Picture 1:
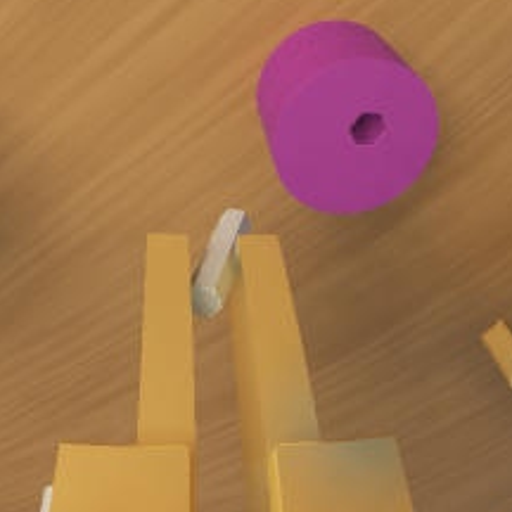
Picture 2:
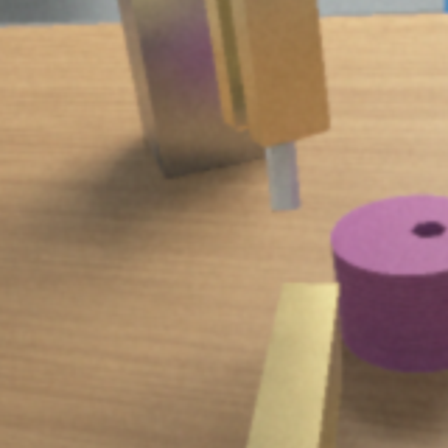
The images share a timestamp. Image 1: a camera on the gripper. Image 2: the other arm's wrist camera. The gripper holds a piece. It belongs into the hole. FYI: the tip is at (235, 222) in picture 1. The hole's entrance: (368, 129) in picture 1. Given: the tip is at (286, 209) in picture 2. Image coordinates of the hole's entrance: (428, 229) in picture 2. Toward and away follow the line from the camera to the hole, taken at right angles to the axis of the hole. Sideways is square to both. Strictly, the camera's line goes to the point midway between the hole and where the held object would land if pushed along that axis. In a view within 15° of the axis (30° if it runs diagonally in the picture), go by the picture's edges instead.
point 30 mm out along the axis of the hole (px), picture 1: (410, 200)
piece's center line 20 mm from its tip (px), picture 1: (219, 260)
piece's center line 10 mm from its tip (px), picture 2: (283, 174)
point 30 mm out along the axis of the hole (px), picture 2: (422, 123)
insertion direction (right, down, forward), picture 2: [0.10, 0.93, 0.36]
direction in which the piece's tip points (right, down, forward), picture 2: [0.08, 1.00, 0.02]
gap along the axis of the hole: 2 mm
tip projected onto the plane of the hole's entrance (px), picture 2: (287, 217)
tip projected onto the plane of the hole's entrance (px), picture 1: (234, 216)

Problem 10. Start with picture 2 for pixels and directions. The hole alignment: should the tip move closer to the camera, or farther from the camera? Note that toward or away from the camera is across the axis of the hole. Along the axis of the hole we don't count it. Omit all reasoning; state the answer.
closer

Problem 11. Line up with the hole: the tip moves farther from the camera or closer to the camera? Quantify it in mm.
15 mm closer

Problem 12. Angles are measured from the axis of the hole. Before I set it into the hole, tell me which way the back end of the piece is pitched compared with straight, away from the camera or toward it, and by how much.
Away from the camera by 19.7°

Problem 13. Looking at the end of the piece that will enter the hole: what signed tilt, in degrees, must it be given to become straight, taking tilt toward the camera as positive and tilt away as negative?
-19.7°

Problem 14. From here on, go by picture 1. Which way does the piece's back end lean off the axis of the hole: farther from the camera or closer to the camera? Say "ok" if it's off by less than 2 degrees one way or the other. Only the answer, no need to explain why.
closer

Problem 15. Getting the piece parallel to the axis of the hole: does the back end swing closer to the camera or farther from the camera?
farther

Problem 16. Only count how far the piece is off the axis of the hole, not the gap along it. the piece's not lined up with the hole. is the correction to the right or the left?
to the right

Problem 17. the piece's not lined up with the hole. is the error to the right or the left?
to the left
